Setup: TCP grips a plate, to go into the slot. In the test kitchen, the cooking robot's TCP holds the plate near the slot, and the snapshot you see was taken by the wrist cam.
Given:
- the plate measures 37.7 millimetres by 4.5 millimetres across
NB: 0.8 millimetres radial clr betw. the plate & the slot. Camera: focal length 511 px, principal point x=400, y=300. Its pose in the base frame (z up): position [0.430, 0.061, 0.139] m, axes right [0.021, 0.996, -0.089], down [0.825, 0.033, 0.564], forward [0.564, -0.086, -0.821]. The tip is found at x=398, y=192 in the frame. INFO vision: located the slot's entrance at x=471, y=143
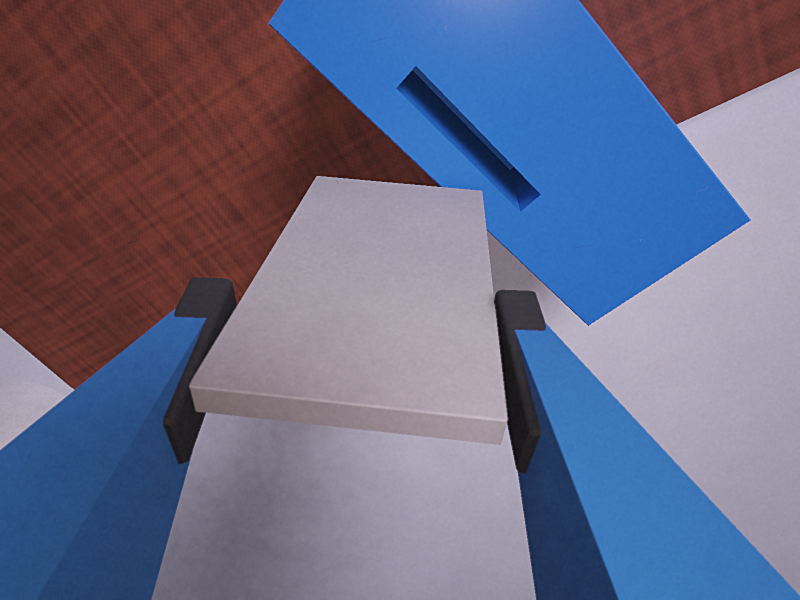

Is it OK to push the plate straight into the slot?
No. Roll the plate 39 deg clockwise, as seen from its rear end. Move the plate 15 mm right and 12 mm toward the camera. Then slide it straight in.

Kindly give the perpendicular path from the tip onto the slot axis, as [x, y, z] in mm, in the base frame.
[-10.8, 16.1, 0.0]

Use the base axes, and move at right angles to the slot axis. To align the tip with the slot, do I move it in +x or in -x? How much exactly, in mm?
-x, 11 mm

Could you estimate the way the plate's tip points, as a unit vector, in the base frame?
[0.00, 0.00, -1.00]
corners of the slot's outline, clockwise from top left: x=415, y=65, x=541, y=194, x=520, y=211, x=396, y=88
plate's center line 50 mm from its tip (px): x=367, y=323
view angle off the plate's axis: 23 deg
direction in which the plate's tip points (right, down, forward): [0.09, -0.56, 0.82]
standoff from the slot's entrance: 1 mm
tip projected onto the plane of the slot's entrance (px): x=398, y=190
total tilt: 0 deg
